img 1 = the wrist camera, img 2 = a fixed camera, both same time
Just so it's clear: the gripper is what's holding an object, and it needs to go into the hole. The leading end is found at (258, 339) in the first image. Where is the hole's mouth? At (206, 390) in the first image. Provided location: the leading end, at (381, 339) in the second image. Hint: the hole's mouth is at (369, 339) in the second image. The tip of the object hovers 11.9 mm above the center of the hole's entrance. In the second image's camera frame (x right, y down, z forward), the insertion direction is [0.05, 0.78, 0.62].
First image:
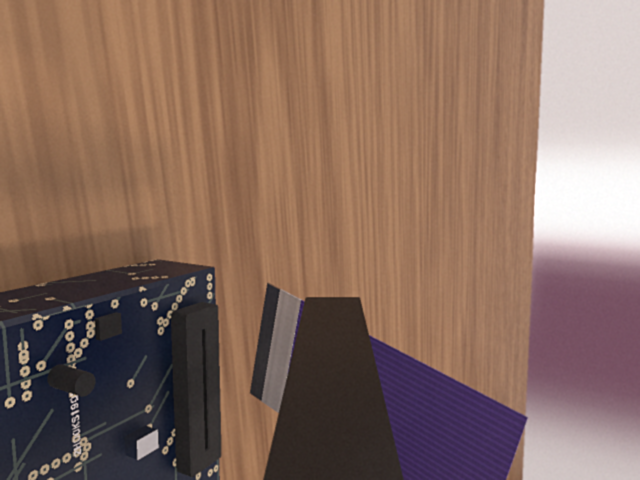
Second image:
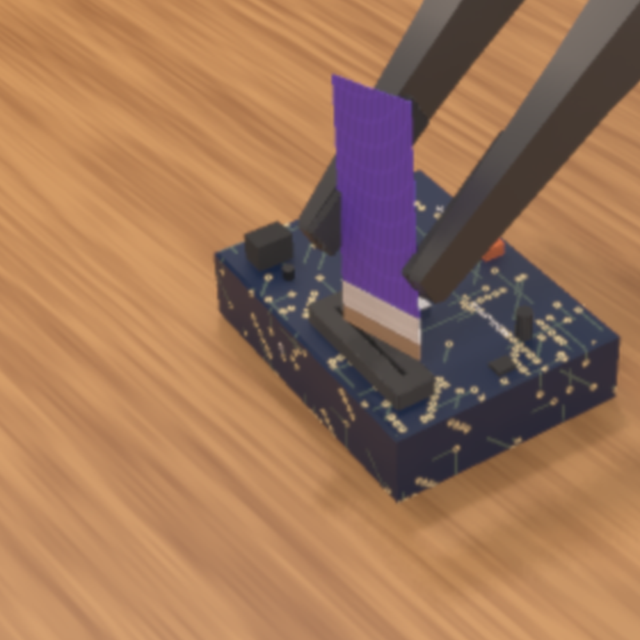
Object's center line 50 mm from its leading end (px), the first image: (452, 457)
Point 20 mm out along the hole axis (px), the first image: (275, 409)
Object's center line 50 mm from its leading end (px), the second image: (372, 130)
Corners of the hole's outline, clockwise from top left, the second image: (334, 307), (338, 306), (407, 373), (402, 375)
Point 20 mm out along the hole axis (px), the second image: (367, 273)
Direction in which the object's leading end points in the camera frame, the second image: [0.06, 0.92, 0.39]
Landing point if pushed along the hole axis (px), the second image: (382, 378)
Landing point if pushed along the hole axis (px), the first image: (218, 331)

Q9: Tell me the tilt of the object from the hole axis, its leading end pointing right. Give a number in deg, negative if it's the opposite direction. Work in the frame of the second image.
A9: 1

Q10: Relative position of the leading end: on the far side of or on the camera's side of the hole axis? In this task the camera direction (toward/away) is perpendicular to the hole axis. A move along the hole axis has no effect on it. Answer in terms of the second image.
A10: Camera's side

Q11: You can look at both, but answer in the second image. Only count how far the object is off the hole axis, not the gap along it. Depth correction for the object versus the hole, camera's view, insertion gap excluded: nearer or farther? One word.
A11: farther

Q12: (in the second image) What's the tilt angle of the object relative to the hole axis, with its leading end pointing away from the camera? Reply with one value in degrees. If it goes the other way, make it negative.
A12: -16

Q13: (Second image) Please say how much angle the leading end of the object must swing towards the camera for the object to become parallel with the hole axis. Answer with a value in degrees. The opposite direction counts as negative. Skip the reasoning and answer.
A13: -16

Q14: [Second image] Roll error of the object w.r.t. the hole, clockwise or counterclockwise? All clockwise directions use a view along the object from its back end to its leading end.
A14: Counterclockwise

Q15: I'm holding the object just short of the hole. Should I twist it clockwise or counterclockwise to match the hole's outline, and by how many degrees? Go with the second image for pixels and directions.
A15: Clockwise, 3 degrees.

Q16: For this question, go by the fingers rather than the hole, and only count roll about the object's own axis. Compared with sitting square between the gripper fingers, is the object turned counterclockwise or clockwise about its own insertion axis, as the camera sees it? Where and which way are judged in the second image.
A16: Clockwise

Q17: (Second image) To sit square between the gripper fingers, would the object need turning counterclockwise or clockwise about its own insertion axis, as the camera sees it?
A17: Counterclockwise

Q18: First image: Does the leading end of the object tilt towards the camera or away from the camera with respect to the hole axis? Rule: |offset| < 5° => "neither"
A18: neither

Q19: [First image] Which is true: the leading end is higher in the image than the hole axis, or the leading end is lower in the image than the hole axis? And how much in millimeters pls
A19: Higher, 14.0 mm

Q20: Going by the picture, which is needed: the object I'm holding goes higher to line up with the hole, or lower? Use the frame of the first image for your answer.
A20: lower
